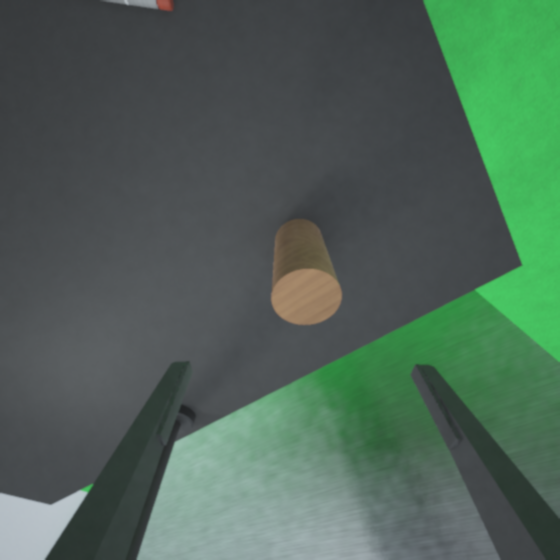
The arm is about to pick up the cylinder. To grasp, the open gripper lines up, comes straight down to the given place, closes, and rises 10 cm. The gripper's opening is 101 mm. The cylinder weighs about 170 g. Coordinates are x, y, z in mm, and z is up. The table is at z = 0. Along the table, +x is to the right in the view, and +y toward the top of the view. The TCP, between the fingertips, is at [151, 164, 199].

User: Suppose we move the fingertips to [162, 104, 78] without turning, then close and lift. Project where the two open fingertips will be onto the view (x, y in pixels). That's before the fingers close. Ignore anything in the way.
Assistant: [252, 303] and [351, 305]

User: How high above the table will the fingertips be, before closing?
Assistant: 78 mm

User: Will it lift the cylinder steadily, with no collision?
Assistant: No.

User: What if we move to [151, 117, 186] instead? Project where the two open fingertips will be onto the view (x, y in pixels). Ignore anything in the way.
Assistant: [214, 396] and [379, 399]

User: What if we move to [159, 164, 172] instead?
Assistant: [221, 324] and [404, 326]
